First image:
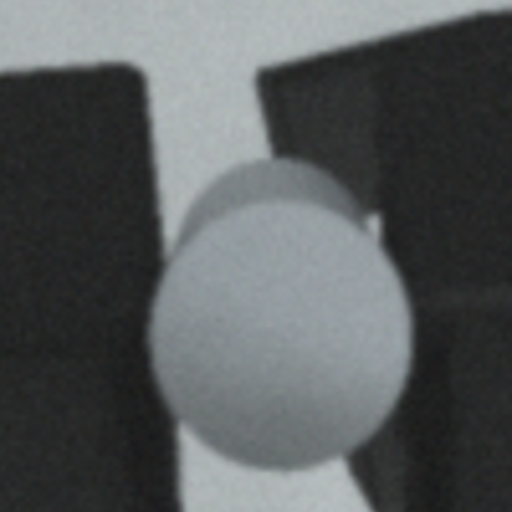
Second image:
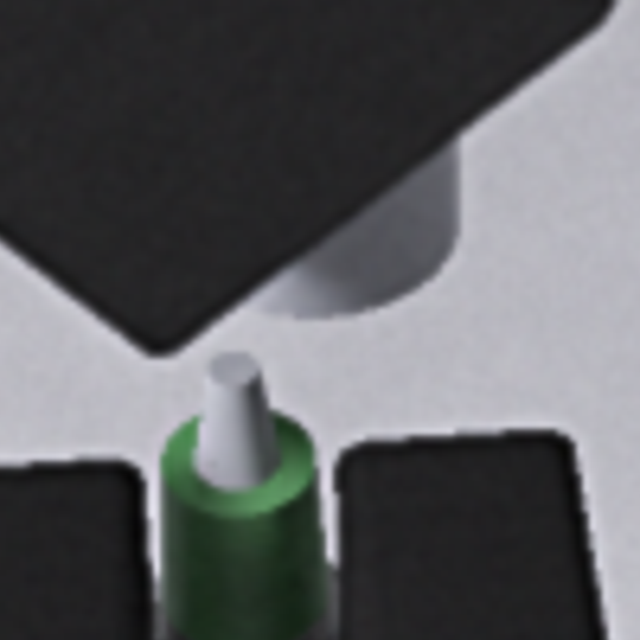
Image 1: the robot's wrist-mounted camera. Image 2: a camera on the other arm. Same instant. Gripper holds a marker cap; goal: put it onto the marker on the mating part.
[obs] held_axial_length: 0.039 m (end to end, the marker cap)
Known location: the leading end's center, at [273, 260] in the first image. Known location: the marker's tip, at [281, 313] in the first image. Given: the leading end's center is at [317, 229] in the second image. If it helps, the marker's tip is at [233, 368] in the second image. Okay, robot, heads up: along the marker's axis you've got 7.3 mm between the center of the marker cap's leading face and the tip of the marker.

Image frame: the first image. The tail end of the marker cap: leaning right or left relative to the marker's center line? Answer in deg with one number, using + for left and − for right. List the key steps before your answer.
Leading end at [273, 260]
30 mm back along its center line: [279, 315]
If it were straight, that would be at [279, 315]
The difference has a component of 0.0 px right
At about 21.16 px/mm, that's 0.0 / 21.16 = 0.0 mm
Its tail end leans asin(0.0 / 30) = 0° that way
Answer: 0
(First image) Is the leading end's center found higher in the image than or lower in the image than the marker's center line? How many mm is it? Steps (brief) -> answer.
Leading end at [273, 260], marker at [281, 313]
Gap along the axis ≈ 7.3 mm
Pushed straight on, it lands at [272, 250]
Its miss has a component of 63.7 px up in the image
Scale that way ≈ 17.39 px/mm
Offset = 63.7 / 17.39 = 3.7 mm
Answer: higher, 3.7 mm
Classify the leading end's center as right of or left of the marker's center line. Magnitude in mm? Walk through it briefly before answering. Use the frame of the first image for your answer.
Leading end at [273, 260], marker at [281, 313]
Gap along the axis ≈ 7.3 mm
Pushed straight on, it lands at [272, 250]
Its miss has a component of 9.1 px left
Scale that way ≈ 16.63 px/mm
Offset = 9.1 / 16.63 = 0.5 mm
Answer: left, 0.5 mm
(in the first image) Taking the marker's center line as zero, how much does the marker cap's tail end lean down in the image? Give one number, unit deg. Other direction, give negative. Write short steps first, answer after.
Leading end at [273, 260]
30 mm back along its center line: [279, 315]
If it were straight, that would be at [279, 315]
The difference has a component of 0.0 px up in the image
At about 22.19 px/mm, that's 0.0 / 22.19 = 0.0 mm
Its tail end leans asin(0.0 / 30) = 0° that way
Answer: 0
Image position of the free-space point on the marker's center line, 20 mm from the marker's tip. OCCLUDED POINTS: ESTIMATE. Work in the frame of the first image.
[286, 353]
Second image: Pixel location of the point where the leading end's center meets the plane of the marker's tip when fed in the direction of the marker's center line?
[323, 368]
